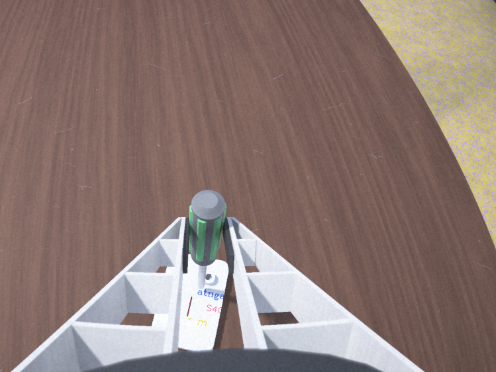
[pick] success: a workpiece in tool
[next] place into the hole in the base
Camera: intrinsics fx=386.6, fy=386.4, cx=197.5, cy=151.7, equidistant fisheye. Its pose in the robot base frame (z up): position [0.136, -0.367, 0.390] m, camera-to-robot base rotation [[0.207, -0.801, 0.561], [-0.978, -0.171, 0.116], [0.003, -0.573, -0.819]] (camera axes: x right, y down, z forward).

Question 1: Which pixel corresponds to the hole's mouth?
(208,276)
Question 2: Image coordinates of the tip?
(200,286)
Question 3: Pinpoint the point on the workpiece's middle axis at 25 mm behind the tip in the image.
(202,273)
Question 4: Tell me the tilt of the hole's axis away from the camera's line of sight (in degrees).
17
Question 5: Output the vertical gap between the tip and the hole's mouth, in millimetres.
2
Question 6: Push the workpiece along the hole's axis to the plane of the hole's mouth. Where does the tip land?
(200,287)
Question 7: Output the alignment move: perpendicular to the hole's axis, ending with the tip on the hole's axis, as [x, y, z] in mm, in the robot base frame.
[7.6, -3.3, 0.0]
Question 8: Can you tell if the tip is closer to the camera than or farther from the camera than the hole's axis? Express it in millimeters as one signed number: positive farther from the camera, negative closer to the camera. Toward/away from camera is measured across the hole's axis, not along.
-7
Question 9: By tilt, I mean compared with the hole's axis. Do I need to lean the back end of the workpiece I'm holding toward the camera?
Yes.
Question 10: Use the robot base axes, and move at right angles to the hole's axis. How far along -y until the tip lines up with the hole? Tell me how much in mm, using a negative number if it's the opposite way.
3
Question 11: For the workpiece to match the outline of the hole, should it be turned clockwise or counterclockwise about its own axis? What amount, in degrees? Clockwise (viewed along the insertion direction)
Hard to tell from this view: probably between 28° clockwise and 8° counterclockwise. I'd look again from closer, or from another side.
